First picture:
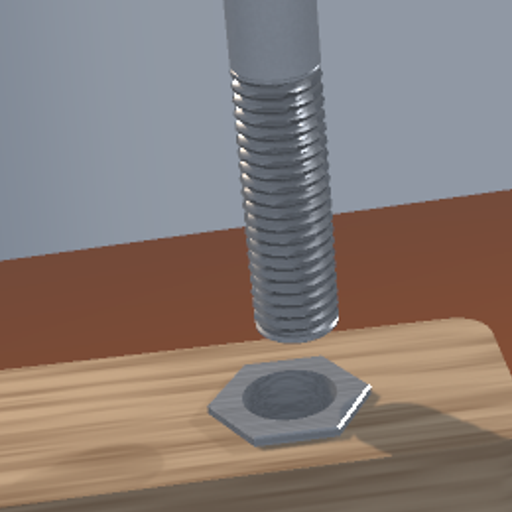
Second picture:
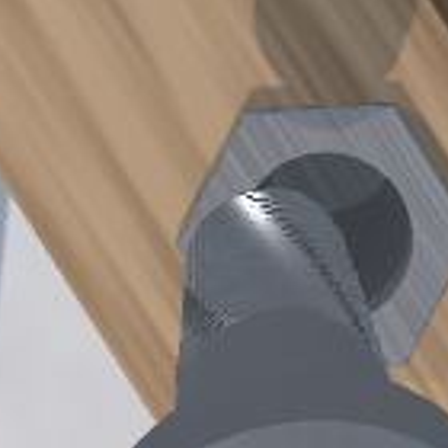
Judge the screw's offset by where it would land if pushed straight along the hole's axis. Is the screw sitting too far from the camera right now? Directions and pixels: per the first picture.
Yes

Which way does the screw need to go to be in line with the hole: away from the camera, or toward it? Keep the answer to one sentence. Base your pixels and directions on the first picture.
It needs to go toward the camera.

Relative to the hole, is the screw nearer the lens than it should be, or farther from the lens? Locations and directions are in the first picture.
Farther

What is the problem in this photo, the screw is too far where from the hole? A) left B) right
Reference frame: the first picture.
B

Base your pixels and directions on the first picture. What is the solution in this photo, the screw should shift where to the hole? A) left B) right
A

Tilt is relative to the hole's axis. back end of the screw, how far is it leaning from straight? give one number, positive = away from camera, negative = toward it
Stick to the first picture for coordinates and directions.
-3°

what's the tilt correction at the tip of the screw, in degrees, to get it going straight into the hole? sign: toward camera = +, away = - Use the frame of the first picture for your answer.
+3°
